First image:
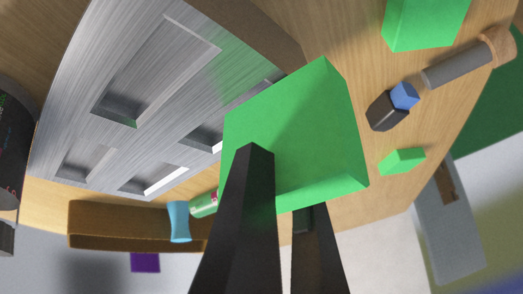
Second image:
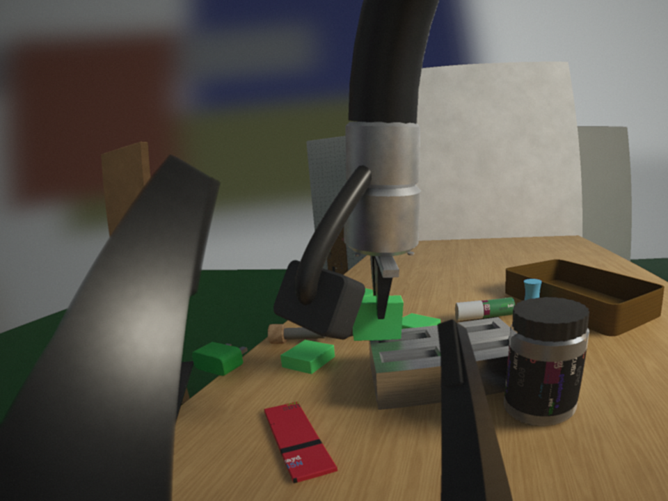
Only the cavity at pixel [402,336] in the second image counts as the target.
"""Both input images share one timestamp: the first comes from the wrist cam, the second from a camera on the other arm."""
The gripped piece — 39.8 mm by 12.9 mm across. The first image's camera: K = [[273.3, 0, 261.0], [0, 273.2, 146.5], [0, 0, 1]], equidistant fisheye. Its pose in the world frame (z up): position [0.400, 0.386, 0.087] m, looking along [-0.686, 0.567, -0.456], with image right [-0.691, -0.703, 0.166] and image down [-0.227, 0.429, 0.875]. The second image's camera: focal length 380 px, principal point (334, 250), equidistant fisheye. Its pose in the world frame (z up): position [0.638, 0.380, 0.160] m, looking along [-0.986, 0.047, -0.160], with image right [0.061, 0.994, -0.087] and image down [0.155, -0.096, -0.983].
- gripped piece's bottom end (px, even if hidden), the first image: (281, 95)
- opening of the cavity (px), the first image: (234, 123)
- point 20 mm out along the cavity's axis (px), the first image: (241, 172)
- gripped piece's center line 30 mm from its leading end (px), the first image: (286, 181)
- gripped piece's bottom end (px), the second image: (376, 336)
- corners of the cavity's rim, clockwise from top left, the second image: (377, 335), (424, 330), (428, 336), (379, 342)
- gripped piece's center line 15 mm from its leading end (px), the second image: (377, 321)
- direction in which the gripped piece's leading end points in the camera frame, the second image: [0.01, 0.95, 0.32]
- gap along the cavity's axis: 2 mm
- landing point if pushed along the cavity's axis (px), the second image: (376, 339)
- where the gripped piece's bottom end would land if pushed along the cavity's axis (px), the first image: (280, 90)
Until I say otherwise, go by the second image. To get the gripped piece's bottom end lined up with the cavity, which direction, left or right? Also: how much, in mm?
right, 22 mm
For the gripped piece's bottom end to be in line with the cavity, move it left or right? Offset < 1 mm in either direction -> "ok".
right
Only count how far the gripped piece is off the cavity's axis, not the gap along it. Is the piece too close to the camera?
Yes.
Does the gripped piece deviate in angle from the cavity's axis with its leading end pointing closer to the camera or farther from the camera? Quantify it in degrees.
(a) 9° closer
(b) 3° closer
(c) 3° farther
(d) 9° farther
d
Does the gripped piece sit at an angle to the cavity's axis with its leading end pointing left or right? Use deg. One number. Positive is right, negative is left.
-5
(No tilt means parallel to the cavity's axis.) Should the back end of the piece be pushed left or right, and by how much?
Left, 5°
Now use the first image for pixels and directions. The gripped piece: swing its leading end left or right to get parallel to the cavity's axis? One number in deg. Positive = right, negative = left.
-9
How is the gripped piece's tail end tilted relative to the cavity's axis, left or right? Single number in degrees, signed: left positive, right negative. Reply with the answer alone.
9
